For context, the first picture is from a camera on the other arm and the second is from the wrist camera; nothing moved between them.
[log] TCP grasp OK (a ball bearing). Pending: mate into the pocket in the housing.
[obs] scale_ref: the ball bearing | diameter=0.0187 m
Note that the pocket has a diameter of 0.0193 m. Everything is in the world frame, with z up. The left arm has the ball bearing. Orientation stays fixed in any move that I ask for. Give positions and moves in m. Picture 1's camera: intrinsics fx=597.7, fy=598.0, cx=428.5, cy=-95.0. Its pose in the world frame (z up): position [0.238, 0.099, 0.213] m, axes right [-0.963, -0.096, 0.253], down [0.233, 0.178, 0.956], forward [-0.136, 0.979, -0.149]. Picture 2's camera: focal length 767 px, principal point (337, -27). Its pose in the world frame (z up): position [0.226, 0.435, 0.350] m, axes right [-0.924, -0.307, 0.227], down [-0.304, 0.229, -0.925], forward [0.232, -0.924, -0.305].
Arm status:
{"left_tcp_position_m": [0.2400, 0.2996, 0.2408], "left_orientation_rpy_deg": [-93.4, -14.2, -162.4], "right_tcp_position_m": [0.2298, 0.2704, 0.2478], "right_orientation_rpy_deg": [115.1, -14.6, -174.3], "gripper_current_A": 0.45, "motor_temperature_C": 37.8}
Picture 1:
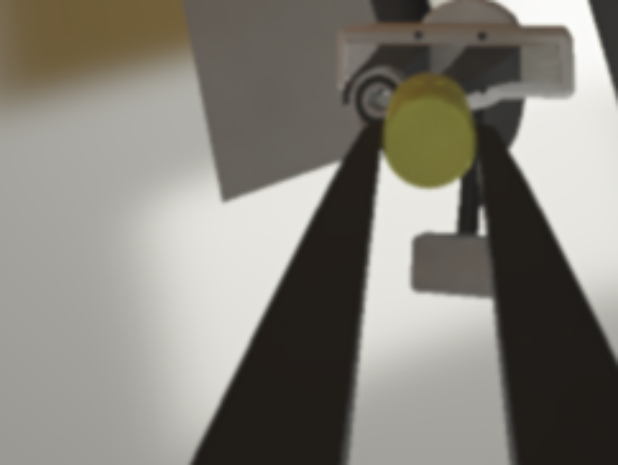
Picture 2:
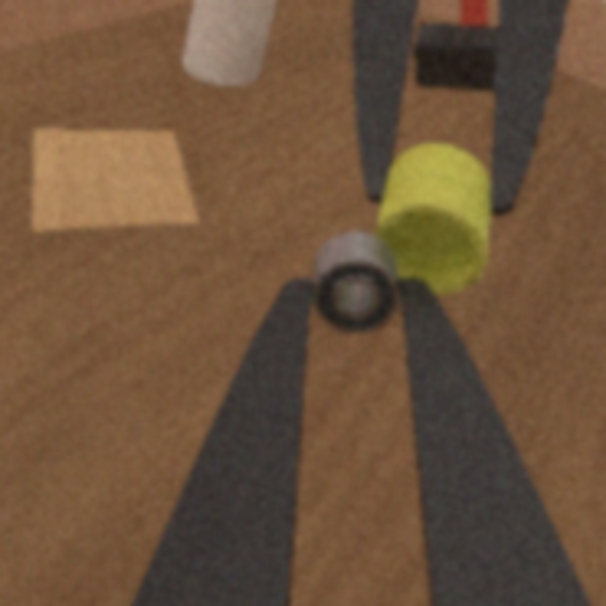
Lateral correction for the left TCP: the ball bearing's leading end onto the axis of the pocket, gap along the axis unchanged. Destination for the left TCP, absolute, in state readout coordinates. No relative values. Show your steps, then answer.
Now at [0.2400, 0.2996, 0.2408]
Move by [-0.0145, -0.0012, 0.0064]
x: 0.2400 - 0.0145 = 0.2255
y: 0.2996 - 0.0012 = 0.2984
z: 0.2408 + 0.0064 = 0.2472
So: [0.2255, 0.2984, 0.2472]
